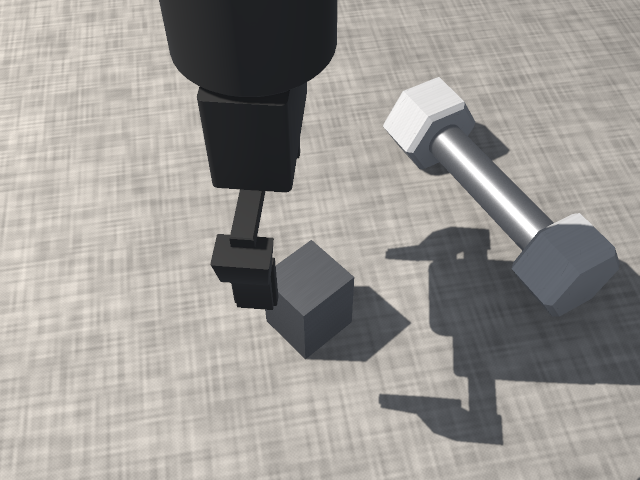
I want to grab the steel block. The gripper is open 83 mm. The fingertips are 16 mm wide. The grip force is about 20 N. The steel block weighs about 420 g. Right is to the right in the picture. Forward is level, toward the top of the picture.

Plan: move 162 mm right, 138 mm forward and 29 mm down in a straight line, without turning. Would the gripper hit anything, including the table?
No
